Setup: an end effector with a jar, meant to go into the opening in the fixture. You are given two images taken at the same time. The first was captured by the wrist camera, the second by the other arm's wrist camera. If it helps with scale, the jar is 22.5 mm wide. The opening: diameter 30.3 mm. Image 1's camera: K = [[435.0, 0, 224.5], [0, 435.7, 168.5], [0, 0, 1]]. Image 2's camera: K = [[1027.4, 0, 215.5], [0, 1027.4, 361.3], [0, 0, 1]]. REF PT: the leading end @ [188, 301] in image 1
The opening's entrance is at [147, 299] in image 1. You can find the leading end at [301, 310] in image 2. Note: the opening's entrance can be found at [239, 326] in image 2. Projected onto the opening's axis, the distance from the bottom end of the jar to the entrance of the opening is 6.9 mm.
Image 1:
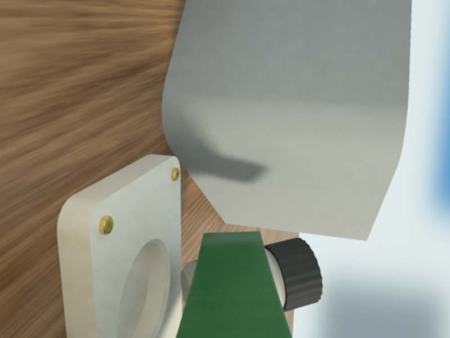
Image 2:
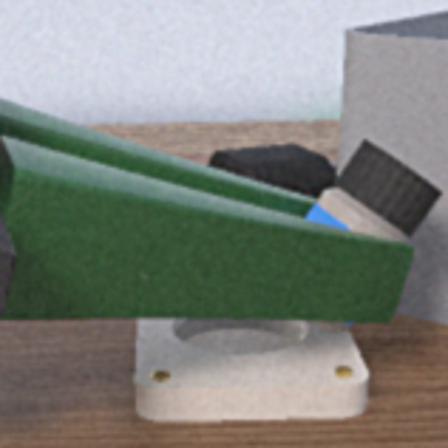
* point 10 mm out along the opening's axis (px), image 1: [182, 305]
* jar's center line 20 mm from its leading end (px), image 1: [250, 284]
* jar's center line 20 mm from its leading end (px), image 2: [352, 238]
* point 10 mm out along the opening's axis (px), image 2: [240, 287]
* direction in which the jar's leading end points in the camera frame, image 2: [-0.56, 0.80, 0.21]
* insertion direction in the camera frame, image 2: [0.00, 0.92, 0.40]
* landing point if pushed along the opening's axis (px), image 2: [300, 338]
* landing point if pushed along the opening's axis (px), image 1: [167, 297]

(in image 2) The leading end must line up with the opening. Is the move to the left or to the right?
left

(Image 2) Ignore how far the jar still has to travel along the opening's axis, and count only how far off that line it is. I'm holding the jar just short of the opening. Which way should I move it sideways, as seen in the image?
Left.

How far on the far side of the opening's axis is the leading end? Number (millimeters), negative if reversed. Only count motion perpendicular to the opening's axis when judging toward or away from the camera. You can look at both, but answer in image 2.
-6

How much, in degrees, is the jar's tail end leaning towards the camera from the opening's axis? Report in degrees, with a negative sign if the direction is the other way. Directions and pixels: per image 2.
-11

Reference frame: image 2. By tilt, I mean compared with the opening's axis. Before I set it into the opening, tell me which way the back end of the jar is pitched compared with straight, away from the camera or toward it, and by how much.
Away from the camera by 11°

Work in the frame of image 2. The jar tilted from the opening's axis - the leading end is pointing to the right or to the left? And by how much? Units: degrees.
33 degrees left

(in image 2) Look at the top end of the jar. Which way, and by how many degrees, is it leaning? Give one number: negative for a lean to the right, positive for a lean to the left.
-33°
